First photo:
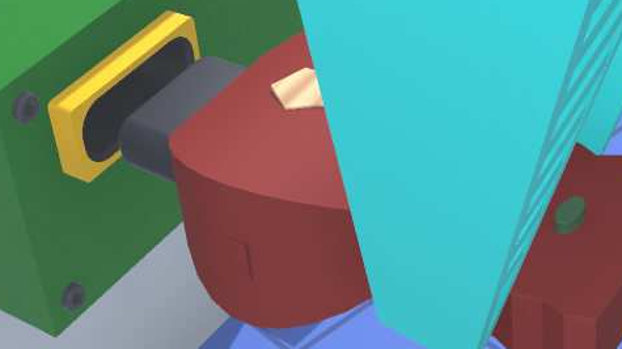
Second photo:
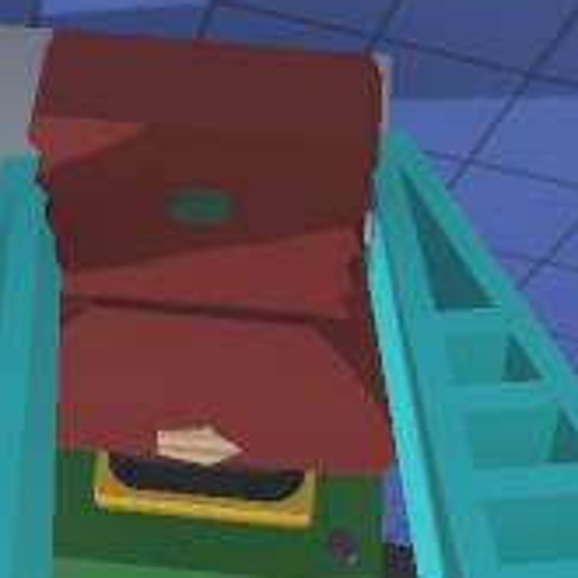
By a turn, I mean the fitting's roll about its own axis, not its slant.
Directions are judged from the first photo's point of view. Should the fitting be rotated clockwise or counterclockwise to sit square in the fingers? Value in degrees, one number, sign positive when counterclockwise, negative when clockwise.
+9

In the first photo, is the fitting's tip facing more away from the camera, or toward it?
away

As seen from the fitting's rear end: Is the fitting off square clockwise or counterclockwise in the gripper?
clockwise
